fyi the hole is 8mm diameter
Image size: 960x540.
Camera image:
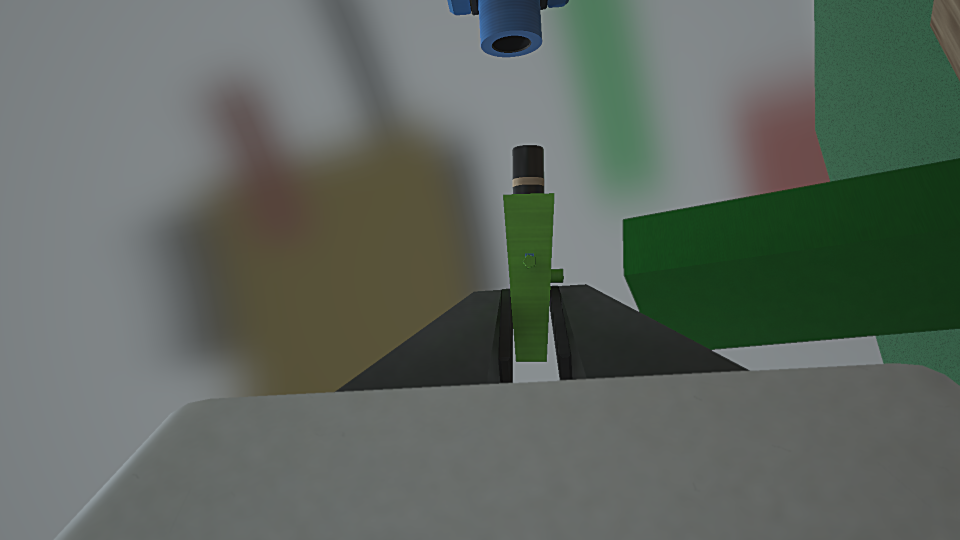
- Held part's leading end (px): [527, 148]
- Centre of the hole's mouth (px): [511, 44]
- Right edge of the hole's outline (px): [530, 42]
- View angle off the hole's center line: 66.3 degrees
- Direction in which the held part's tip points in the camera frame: [-0.01, -1.00, 0.03]
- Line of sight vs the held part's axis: 76.5 degrees
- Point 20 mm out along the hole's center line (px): [516, 136]
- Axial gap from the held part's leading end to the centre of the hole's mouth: 21.3 mm
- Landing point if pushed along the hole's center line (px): [522, 54]
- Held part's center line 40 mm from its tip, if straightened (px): [538, 330]
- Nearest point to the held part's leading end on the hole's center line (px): [517, 142]
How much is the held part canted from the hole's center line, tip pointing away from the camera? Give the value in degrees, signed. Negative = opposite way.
-0.9
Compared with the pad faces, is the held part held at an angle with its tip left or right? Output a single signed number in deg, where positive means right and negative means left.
+3.0
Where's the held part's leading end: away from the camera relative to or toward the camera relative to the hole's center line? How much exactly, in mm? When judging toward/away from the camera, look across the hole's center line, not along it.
Away, 5.5 mm
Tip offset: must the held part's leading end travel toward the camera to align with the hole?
Yes
